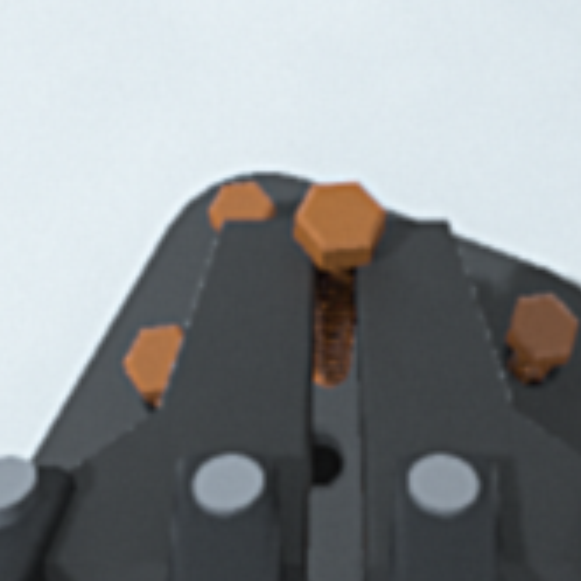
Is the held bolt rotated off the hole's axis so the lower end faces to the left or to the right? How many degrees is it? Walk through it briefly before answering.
Lower end at (329,367)
20 mm back along its center line: (337,268)
If it were straight, that would be at (328,292)
The difference has a component of 9.3 px to the right
At about 9.8 px/mm, that's 9.3 / 9.8 = 0.9 mm
Its back end leans asin(0.9 / 20) = 3° that way, so its lower end points to the left
Final answer: 3° left
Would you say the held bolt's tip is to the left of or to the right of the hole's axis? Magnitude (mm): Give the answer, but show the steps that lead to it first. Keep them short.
Lower end at (329,367), hole at (320,457)
Gap along the axis ≈ 18.2 mm
Pushed straight in, it lands at (330,420)
Its miss has a component of 11.1 px to the right
Scale that way ≈ 7.8 px/mm
Offset = 11.1 / 7.8 = 1.4 mm
Final answer: 1.4 mm right
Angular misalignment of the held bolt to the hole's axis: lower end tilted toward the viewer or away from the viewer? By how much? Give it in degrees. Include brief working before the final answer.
Lower end at (329,367)
20 mm back along its center line: (337,268)
If it were straight, that would be at (328,292)
The difference has a component of 24.2 px away from the viewer
At about 9.31 px/mm, that's 24.2 / 9.31 = 2.6 mm
Its back end leans asin(2.6 / 20) = 7° that way, so its lower end points toward the viewer
Final answer: 7° toward
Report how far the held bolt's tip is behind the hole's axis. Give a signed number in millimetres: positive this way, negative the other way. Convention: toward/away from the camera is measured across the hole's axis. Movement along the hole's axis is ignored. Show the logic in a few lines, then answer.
Lower end at (329,367), hole at (320,457)
Gap along the axis ≈ 18.2 mm
Pushed straight in, it lands at (330,420)
Its miss has a component of 36.4 px away from the viewer
Scale that way ≈ 8.27 px/mm
Offset = 36.4 / 8.27 = 4.4 mm
Final answer: +4.4
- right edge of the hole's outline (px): (345,456)
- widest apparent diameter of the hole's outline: 55 px
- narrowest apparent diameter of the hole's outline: 51 px
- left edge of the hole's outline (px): (294,458)
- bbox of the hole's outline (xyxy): [294, 430, 345, 485]
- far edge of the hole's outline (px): (319,430)
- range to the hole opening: 13.9 cm
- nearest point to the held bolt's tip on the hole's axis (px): (318,407)
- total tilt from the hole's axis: 8°
